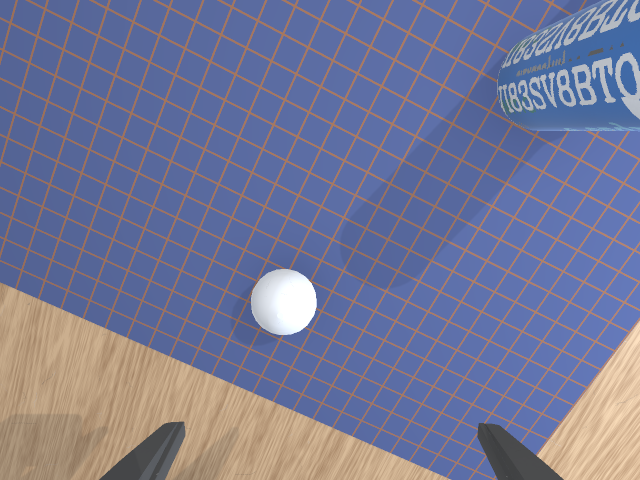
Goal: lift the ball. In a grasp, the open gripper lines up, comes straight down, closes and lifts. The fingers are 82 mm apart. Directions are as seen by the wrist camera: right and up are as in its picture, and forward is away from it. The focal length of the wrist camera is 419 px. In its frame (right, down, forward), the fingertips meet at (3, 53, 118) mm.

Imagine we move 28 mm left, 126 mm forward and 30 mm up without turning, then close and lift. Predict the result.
It slips out as the fingers close.

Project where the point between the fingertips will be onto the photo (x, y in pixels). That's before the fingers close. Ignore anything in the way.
(277, 279)

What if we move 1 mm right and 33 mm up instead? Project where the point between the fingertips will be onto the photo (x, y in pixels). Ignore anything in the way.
(334, 312)

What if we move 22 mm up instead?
(330, 351)

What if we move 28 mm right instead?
(430, 428)

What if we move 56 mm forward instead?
(326, 367)

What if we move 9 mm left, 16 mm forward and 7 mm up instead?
(299, 383)

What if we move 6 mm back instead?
(330, 438)
